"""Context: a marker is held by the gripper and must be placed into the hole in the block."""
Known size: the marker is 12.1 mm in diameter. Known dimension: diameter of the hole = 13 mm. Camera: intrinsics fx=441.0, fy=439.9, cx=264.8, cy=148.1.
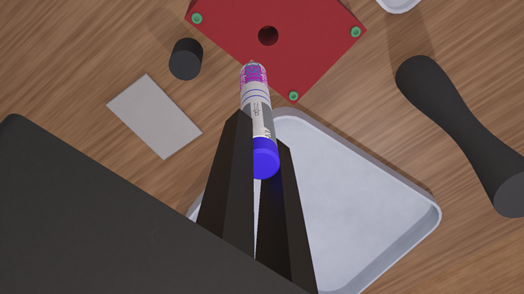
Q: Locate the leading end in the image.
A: (251, 61)
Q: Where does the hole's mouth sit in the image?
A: (268, 35)
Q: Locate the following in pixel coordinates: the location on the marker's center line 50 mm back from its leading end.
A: (255, 105)
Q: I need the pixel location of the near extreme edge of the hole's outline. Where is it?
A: (266, 25)
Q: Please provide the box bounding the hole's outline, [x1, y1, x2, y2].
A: [257, 25, 278, 46]
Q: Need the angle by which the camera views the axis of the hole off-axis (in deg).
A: 18°
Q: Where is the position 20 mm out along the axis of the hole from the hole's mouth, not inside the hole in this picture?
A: (270, 46)
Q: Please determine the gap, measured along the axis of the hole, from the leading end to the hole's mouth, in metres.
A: 0.0598 m
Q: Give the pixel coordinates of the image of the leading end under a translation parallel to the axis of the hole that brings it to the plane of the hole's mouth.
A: (248, 26)
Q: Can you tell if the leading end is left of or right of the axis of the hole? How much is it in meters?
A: Left, 0.0110 m
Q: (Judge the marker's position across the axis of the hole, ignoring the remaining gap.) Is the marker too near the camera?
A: Yes
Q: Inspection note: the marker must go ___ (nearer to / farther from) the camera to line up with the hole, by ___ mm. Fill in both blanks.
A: Farther from, 7.8 mm
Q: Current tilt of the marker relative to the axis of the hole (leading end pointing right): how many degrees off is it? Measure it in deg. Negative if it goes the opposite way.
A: 0
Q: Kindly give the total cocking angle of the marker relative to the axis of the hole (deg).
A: 0°
